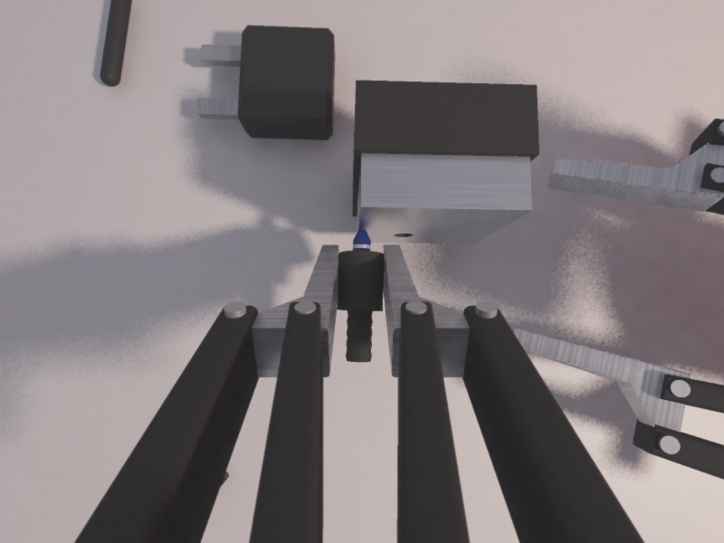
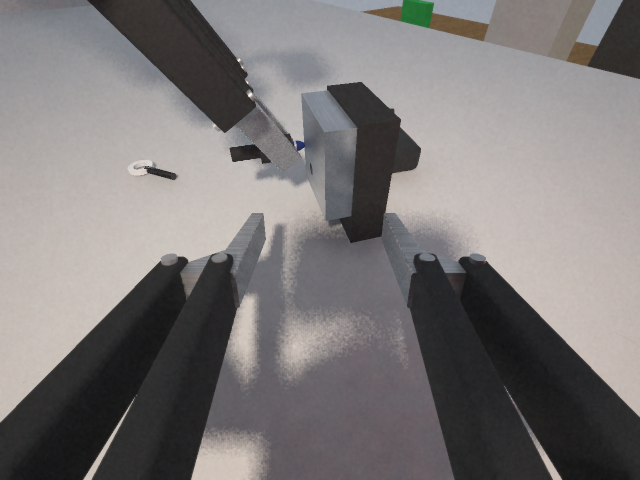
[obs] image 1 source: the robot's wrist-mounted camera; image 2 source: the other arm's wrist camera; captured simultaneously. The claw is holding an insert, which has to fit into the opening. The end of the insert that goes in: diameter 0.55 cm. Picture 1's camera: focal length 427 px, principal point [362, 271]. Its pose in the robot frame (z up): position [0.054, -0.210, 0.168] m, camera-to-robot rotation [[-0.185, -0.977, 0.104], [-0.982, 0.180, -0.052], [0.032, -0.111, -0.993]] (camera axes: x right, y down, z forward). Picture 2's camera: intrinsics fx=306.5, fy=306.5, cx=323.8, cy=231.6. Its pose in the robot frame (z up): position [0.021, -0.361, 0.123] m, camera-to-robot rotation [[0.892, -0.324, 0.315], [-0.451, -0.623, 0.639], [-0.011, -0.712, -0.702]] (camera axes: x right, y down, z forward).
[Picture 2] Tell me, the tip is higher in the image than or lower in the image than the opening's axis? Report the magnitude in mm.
13 mm higher

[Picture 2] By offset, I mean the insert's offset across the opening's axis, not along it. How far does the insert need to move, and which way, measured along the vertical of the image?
13 mm toward the bottom
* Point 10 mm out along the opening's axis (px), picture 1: [403, 265]

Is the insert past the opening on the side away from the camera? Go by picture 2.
Yes

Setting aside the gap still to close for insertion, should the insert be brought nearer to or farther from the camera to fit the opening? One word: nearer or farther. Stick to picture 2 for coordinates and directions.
nearer
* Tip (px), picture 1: [362, 230]
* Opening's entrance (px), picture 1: [403, 235]

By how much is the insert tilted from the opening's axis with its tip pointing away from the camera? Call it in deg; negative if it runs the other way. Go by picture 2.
-1
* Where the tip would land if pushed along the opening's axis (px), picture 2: [304, 144]
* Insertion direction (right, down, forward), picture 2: [0.96, -0.20, 0.18]
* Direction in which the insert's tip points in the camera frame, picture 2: [0.97, -0.18, 0.17]
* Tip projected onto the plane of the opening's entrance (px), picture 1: [362, 230]
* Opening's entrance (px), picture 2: [311, 168]
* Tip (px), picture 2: [304, 144]
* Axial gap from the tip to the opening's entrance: 0 mm
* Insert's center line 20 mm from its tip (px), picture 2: [268, 149]
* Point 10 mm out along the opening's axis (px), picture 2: [292, 171]
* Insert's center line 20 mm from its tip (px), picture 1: [360, 295]
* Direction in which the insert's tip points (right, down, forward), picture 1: [0.03, -0.99, 0.11]
